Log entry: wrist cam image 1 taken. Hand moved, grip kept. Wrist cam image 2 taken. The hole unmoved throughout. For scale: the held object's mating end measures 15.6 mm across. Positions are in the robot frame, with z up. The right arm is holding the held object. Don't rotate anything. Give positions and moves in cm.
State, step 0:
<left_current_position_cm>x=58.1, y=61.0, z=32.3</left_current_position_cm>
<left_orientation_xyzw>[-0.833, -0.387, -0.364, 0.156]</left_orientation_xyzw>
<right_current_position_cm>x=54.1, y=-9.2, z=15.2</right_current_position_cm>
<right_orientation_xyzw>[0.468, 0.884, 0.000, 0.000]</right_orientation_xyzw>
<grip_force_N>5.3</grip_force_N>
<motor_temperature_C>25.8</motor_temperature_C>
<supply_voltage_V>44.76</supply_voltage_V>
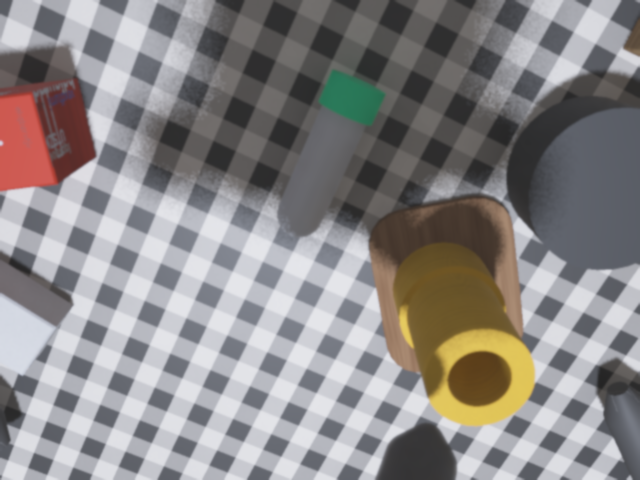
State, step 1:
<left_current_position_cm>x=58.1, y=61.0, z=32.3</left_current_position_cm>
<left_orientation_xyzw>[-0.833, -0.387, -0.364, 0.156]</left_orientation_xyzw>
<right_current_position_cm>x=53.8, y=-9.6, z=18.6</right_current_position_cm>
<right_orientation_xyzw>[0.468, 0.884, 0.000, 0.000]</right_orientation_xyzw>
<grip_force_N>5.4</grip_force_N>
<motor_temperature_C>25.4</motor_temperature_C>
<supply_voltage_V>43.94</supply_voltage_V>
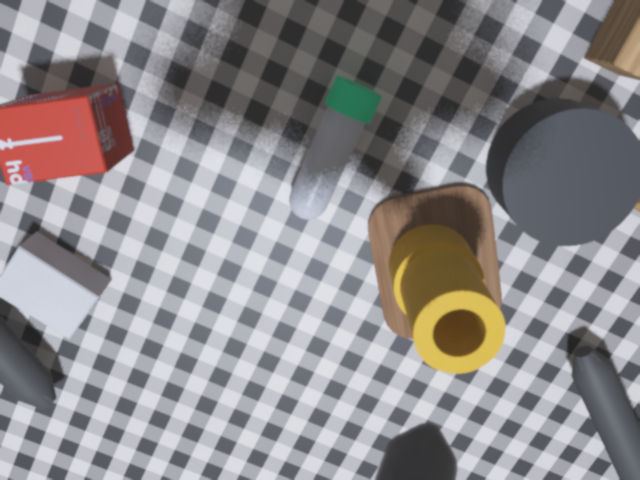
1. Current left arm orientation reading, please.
[-0.833, -0.387, -0.364, 0.156]

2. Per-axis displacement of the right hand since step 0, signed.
x=-0.3, y=-0.4, z=3.4

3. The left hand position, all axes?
x=58.1, y=61.0, z=32.3
